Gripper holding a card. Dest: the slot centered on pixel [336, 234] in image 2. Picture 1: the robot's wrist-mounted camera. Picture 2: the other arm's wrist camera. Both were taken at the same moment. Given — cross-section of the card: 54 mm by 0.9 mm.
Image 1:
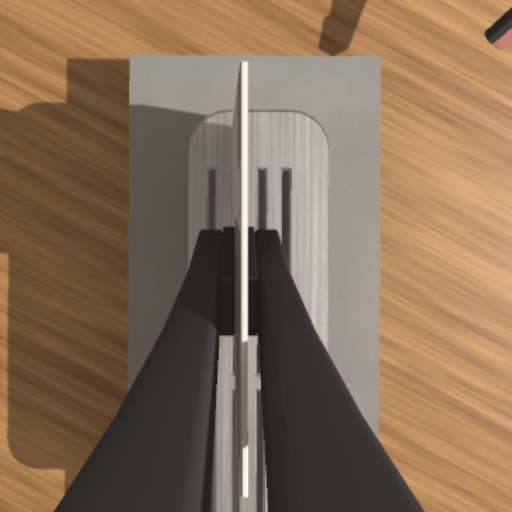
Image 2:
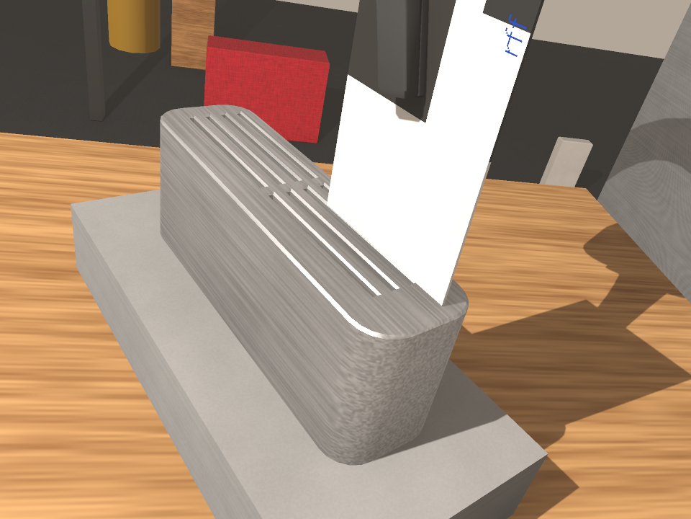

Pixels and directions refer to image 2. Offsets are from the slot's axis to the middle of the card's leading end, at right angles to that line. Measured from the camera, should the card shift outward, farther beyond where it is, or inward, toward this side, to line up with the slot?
Outward
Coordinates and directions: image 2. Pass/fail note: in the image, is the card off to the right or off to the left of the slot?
Off to the right
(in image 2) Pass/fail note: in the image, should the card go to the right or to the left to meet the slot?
To the left
